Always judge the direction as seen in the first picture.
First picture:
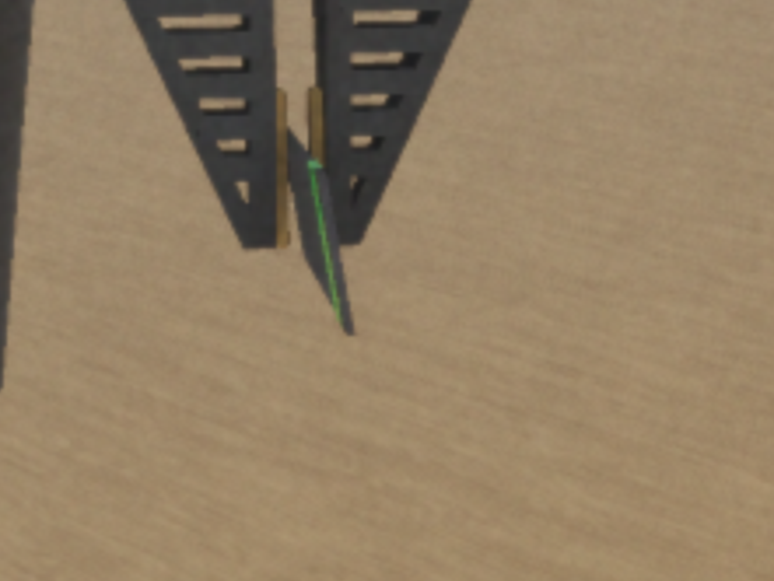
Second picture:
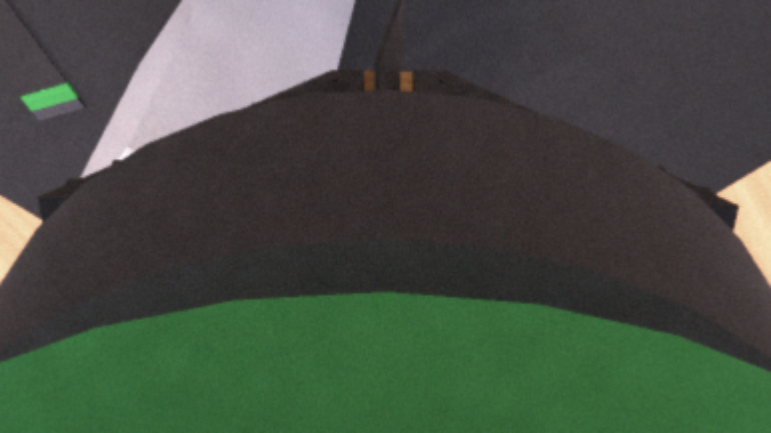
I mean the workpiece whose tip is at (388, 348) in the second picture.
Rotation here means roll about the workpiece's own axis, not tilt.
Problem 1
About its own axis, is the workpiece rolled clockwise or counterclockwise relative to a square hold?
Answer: counterclockwise
